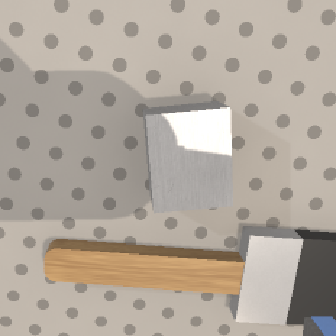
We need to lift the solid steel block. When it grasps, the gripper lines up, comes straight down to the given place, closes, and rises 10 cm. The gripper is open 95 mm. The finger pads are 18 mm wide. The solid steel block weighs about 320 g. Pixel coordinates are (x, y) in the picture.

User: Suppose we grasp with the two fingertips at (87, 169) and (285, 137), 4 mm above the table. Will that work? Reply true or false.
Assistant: true
